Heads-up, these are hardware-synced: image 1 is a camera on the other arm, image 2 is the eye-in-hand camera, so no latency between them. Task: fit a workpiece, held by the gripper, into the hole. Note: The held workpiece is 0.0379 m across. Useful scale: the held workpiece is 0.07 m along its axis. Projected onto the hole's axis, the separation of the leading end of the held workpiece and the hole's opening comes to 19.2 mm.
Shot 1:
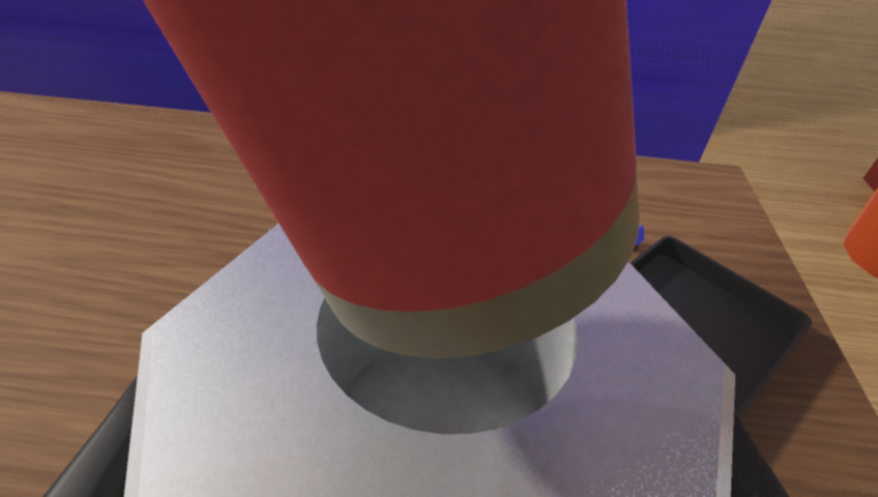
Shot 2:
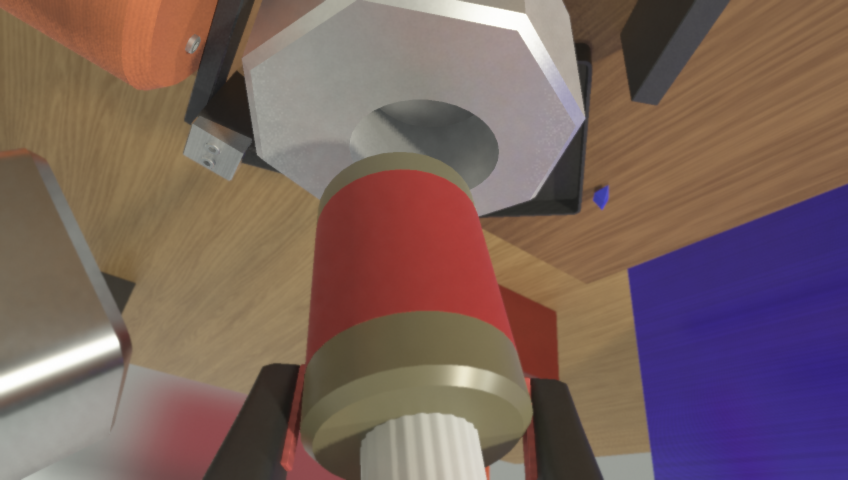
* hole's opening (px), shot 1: [447, 317]
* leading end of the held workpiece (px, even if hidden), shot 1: [475, 241]
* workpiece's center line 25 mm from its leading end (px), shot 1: [412, 44]
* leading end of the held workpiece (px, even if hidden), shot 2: [396, 213]
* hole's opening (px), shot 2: [423, 155]
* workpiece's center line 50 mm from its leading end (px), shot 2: [415, 396]
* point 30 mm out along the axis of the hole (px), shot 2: [417, 253]
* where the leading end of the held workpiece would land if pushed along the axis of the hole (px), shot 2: [402, 153]
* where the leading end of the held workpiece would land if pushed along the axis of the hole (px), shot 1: [464, 344]
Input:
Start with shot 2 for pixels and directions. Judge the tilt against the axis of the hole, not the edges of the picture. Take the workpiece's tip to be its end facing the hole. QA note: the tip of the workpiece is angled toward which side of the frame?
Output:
Left
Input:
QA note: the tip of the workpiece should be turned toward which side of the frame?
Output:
Right
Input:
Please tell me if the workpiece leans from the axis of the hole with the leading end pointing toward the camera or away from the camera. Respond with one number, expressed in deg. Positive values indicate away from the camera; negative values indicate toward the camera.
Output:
17
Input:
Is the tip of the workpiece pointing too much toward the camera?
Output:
No
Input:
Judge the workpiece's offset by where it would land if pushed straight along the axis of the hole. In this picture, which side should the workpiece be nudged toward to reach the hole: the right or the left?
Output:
It should be nudged toward the right.
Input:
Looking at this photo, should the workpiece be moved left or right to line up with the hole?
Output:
It should be moved right.
